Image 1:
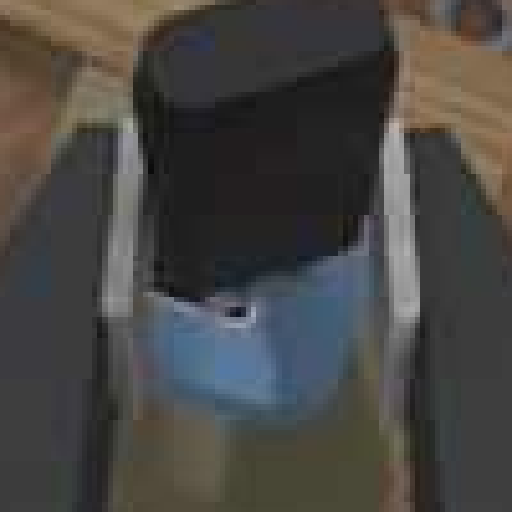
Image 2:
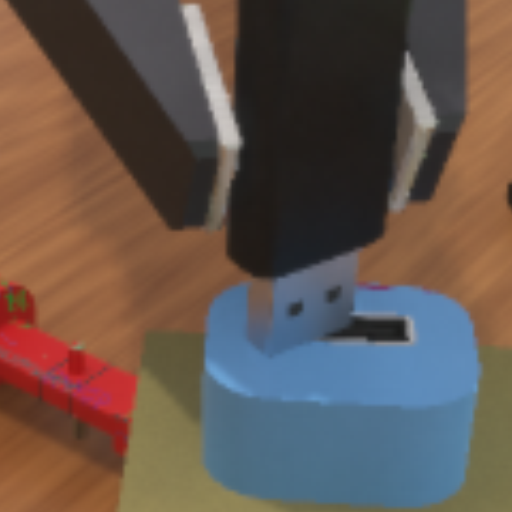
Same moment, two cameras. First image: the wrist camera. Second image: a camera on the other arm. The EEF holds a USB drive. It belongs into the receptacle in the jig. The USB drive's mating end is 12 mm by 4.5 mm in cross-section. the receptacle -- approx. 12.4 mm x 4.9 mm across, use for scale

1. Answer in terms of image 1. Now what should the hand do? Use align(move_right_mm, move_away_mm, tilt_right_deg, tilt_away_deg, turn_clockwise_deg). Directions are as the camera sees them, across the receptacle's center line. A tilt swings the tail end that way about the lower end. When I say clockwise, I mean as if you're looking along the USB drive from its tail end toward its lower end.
align(-6.5, 0.4, 0, -3, 37)
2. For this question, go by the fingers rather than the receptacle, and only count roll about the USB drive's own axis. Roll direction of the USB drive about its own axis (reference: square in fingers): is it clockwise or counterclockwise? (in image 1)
counterclockwise
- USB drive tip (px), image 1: (258, 279)
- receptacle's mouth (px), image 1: (192, 279)
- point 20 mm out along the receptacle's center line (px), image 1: (184, 218)
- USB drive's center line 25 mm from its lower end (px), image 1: (262, 185)
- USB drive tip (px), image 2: (298, 333)
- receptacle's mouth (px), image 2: (352, 328)
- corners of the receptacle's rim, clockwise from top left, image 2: (298, 314), (406, 319), (409, 342), (298, 337)
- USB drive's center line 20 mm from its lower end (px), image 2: (311, 182)
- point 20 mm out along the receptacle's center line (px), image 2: (366, 173)
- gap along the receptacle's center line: 0.3 mm
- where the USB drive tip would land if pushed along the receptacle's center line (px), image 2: (298, 335)
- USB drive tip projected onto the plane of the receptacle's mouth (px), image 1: (258, 280)
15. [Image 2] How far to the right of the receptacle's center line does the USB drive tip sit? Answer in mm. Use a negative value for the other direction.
-6.1
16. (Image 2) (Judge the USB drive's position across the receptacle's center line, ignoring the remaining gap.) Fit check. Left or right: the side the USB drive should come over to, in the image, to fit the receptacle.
Right
